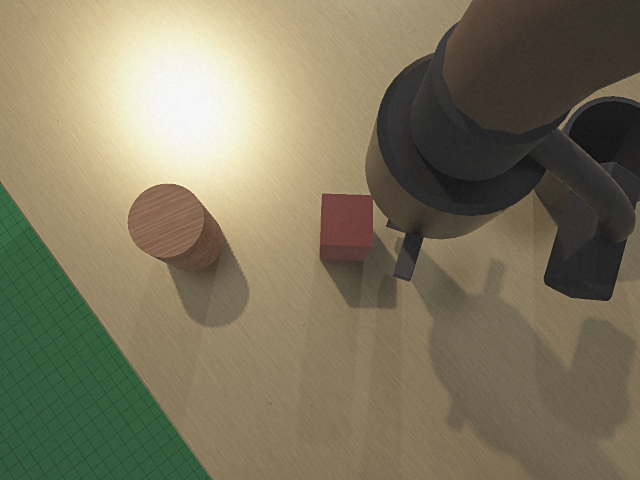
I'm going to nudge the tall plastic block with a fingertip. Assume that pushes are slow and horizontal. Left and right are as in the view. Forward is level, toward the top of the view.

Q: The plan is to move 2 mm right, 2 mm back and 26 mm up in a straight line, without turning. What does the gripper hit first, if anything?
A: Nothing
